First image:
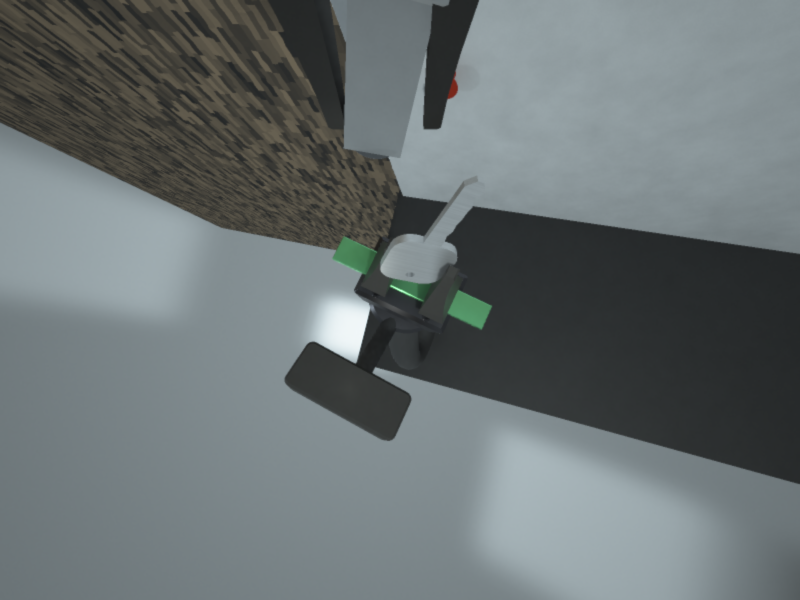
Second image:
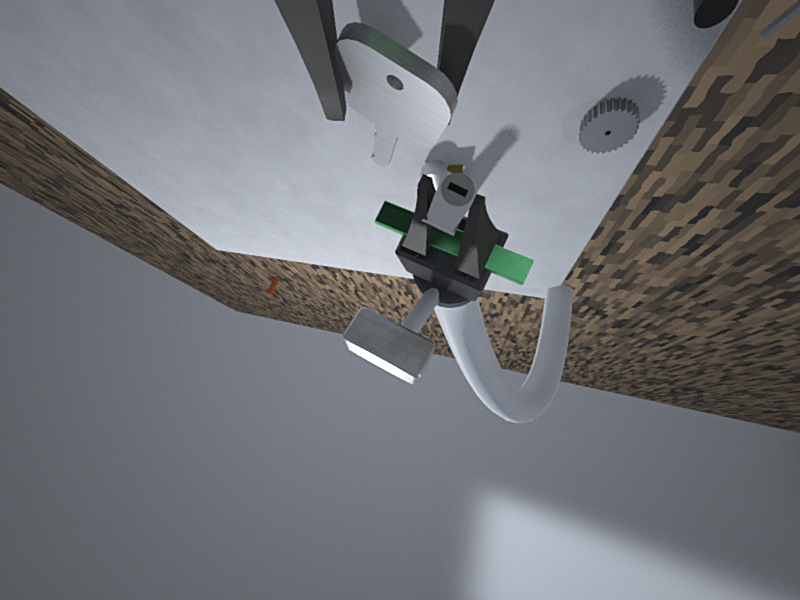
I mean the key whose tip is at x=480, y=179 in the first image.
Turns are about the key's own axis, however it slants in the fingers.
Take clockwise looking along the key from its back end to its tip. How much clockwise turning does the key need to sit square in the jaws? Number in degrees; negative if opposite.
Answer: -23
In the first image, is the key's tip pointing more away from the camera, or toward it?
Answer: toward
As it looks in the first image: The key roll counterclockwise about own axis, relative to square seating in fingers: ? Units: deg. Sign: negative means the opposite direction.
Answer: +23
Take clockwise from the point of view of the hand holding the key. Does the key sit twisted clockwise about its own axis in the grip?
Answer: yes
